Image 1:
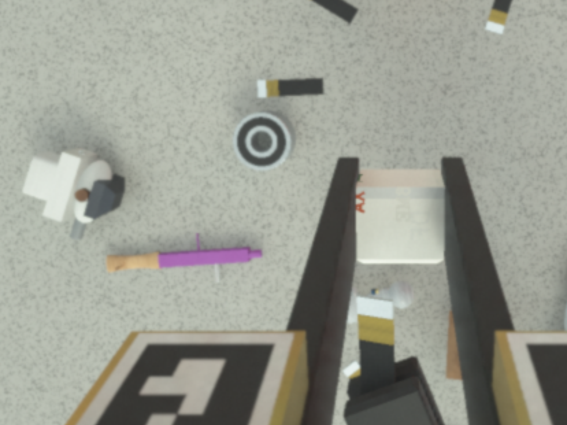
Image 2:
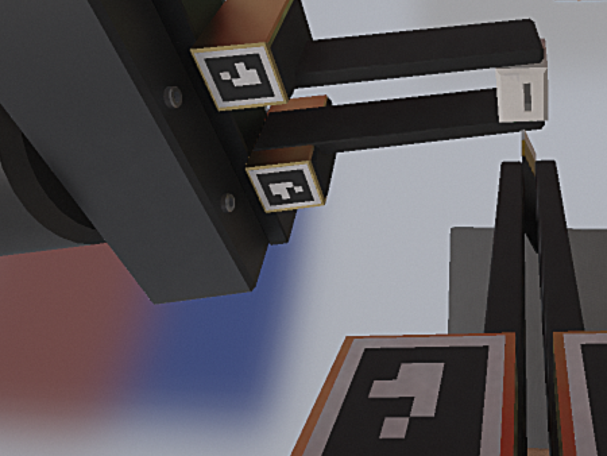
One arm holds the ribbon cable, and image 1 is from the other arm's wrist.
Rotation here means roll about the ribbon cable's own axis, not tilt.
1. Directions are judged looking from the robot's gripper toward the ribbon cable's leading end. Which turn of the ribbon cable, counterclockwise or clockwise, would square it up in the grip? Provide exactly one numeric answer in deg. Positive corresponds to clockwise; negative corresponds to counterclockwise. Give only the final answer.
+19
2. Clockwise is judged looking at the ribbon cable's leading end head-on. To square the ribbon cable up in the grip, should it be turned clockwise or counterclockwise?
Counterclockwise
